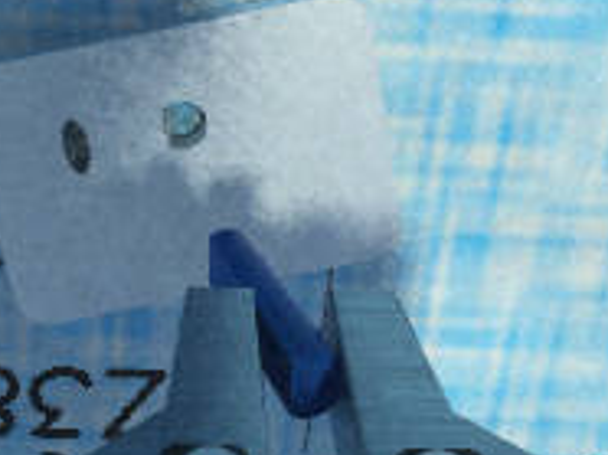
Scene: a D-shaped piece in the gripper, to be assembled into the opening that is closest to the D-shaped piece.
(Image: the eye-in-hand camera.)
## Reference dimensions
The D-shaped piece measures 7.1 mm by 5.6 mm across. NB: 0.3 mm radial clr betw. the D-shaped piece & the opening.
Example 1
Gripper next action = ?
Swing the D-shaped piece's rear end 12 degrees left, pivoting on its tip. Turn it 12 degrees counterclockwise, as seen from its rear end. Shift the D-shaped piece 3 mm left and 4 mm away from the camera. Then guide it straight in.
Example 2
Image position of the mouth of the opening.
(181, 125)
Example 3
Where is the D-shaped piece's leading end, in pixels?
(226, 257)
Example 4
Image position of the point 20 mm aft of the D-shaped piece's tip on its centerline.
(291, 355)
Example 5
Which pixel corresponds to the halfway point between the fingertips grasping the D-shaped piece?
(288, 335)
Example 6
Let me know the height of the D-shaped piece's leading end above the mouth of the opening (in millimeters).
43 mm
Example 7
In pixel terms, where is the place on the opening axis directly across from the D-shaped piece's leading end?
(209, 291)
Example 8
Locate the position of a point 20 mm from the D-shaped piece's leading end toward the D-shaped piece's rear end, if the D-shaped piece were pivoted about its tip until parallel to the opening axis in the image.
(249, 370)
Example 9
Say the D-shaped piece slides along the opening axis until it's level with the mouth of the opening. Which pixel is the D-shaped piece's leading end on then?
(193, 98)
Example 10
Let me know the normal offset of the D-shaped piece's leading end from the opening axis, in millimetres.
5 mm
